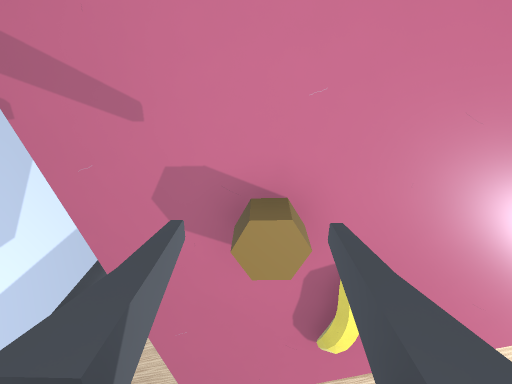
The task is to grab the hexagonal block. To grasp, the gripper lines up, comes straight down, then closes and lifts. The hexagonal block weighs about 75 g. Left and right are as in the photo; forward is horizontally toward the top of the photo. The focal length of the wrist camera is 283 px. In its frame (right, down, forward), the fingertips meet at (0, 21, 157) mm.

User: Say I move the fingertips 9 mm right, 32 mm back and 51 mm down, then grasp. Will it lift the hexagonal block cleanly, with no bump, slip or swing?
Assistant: Yes

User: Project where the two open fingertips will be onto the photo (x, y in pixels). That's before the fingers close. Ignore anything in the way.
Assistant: (217, 232) and (322, 234)

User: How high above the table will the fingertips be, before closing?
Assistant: 20 mm
